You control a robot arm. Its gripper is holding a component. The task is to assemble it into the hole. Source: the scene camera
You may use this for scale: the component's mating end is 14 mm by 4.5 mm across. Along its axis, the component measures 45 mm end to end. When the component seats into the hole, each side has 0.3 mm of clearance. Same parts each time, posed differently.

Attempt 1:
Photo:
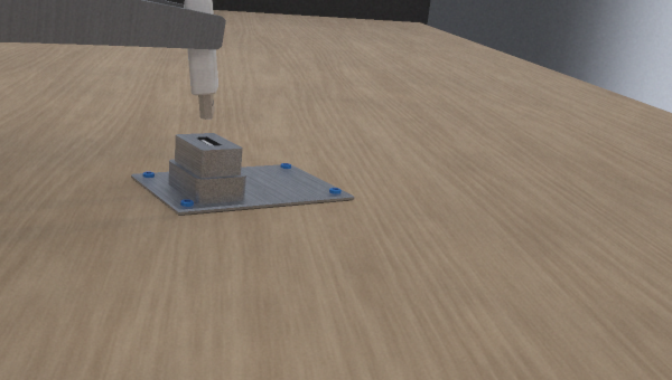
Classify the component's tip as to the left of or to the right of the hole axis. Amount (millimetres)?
0.8 mm left
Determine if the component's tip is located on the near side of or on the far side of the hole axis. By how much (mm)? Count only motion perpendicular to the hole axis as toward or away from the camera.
1.8 mm to the far side
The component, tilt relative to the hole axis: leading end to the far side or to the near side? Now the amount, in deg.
0.5° to the near side
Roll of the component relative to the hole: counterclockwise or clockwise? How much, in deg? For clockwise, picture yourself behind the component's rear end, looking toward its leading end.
27.9° clockwise
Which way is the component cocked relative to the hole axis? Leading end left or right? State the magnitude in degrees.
7.4° right
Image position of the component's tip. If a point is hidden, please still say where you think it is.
(207, 115)
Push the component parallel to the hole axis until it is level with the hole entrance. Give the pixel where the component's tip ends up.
(206, 140)
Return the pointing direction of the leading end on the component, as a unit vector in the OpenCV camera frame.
[0.07, 0.93, 0.36]

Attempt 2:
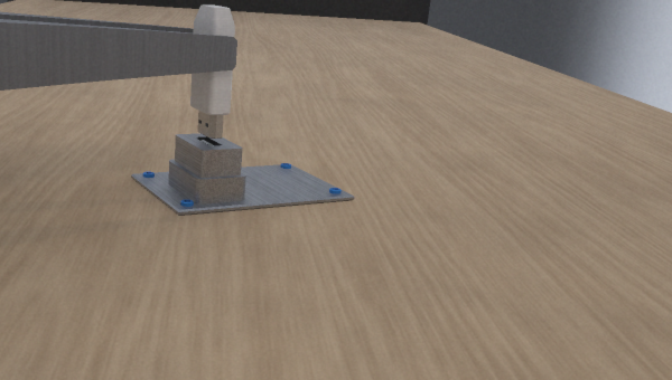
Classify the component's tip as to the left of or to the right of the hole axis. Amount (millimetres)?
0.0 mm
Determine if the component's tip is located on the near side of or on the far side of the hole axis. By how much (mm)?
0.0 mm
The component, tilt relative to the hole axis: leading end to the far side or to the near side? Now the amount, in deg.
0.0°
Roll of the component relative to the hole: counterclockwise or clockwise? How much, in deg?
0.0°
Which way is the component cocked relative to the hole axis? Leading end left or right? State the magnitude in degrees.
0.0°
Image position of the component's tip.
(208, 134)
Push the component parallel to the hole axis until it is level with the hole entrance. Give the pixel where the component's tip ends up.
(208, 141)
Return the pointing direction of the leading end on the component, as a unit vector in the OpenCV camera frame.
[-0.06, 0.93, 0.37]

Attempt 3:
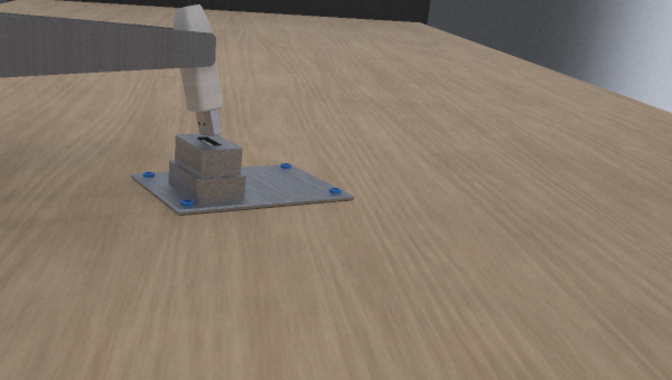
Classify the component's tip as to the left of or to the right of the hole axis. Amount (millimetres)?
0.3 mm right
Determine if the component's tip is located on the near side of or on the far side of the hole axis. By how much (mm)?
0.1 mm to the far side
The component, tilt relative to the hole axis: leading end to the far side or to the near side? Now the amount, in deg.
5.9° to the near side
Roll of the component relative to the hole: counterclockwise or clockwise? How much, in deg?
5.4° clockwise
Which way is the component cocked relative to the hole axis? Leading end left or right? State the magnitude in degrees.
12.7° right
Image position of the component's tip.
(209, 134)
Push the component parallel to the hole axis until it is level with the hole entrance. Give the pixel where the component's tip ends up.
(209, 141)
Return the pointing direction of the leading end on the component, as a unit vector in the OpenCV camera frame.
[0.16, 0.95, 0.27]

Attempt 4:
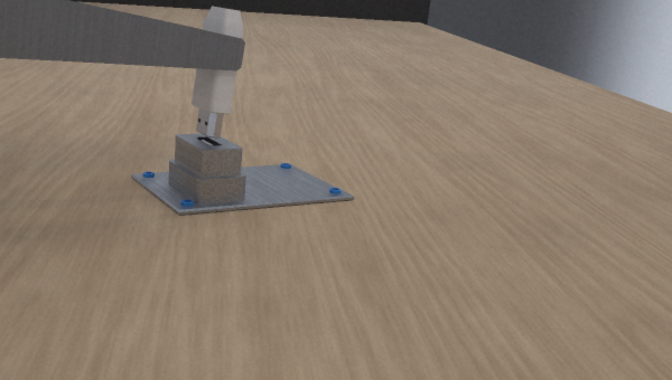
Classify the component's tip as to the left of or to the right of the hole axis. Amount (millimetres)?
0.8 mm left
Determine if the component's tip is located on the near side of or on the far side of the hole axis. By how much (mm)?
3.8 mm to the far side
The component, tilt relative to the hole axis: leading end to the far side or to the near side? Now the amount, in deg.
3.5° to the near side
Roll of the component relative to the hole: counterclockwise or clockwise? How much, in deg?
0.1° clockwise
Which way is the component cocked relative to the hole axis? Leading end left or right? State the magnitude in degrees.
5.9° left
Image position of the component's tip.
(206, 133)
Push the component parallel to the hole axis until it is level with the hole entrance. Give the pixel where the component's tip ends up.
(206, 138)
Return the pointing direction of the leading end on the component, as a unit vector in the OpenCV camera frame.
[-0.16, 0.94, 0.31]

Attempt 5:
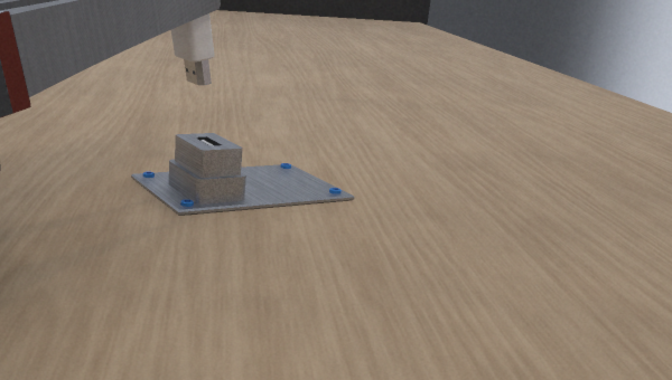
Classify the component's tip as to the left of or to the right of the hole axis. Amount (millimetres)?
4.8 mm left
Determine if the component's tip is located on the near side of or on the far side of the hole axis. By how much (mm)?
1.5 mm to the far side
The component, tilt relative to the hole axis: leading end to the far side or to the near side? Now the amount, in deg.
4.4° to the far side
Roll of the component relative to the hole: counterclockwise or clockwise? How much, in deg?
0.2° counterclockwise
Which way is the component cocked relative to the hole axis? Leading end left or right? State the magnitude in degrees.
10.2° right
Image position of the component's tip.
(197, 82)
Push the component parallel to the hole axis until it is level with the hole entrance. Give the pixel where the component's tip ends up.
(195, 139)
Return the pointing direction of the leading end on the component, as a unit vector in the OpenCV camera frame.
[0.12, 0.89, 0.44]

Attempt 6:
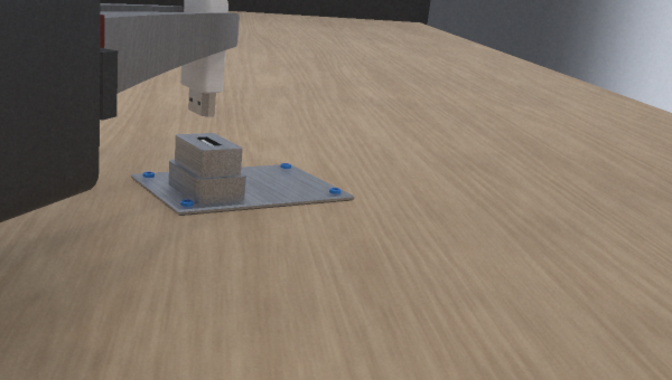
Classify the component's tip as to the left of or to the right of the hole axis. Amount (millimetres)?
3.6 mm left
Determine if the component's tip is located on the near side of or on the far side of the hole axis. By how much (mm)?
2.7 mm to the far side
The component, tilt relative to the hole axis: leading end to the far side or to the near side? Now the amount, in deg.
1.6° to the far side
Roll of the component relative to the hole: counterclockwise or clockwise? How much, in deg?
5.0° counterclockwise
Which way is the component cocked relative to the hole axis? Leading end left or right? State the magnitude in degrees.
0.6° left
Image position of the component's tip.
(199, 112)
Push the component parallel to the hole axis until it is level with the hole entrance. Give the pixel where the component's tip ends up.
(198, 139)
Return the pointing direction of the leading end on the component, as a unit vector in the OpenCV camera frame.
[-0.07, 0.92, 0.39]

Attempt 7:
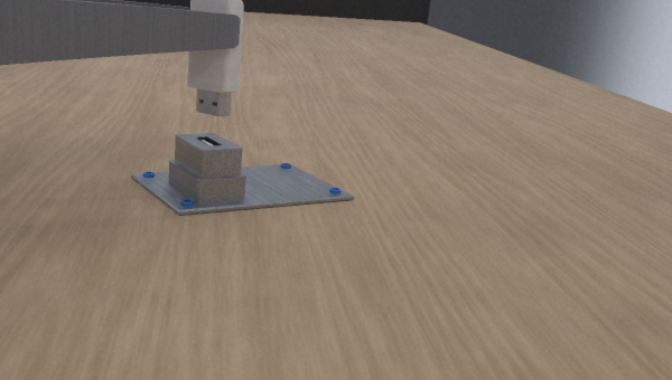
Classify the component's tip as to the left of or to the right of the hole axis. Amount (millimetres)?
0.6 mm right
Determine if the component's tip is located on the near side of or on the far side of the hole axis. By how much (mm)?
5.3 mm to the far side
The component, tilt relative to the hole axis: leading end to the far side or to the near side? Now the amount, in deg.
0.0°
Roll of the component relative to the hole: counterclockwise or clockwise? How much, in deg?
28.2° counterclockwise
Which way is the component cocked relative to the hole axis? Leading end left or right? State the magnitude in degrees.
0.0°
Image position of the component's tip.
(211, 113)
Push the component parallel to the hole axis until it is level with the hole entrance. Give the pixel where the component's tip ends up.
(210, 138)
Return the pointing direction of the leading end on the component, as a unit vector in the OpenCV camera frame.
[-0.06, 0.93, 0.37]

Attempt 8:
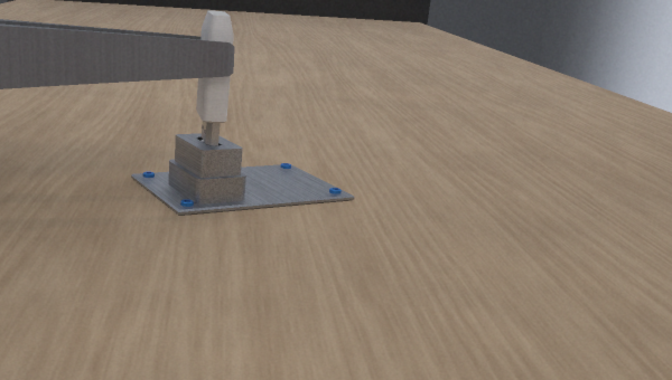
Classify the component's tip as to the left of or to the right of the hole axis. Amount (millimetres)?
0.3 mm right
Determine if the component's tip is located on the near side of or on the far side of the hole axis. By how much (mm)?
1.6 mm to the near side
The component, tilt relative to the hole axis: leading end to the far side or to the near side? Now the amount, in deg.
2.5° to the far side
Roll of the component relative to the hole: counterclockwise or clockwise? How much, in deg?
15.5° clockwise
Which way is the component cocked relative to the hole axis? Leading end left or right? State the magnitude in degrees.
1.3° left
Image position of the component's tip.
(209, 140)
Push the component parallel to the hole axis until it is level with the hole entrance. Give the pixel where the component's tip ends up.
(209, 142)
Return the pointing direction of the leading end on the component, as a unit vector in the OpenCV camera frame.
[-0.08, 0.91, 0.41]
